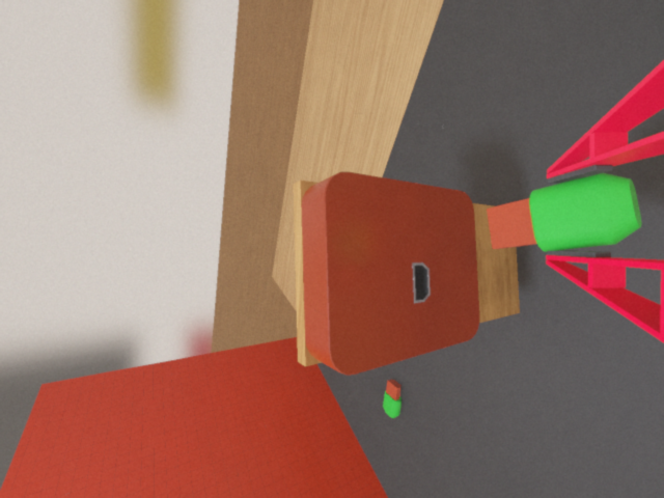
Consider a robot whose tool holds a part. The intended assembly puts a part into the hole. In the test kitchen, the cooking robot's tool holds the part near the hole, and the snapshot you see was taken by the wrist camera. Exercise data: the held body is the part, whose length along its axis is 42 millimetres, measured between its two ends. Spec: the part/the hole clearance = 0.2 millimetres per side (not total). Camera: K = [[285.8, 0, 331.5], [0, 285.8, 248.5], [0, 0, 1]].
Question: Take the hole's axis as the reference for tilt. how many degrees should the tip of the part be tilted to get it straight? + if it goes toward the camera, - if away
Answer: -3°
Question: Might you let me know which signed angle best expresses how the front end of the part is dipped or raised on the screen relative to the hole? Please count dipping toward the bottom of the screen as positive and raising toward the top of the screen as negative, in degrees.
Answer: +5°
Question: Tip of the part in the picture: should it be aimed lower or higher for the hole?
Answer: higher
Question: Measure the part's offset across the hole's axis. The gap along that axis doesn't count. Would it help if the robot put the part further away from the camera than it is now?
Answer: No
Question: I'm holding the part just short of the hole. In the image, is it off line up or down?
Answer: up
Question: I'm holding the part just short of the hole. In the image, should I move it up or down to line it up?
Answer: down
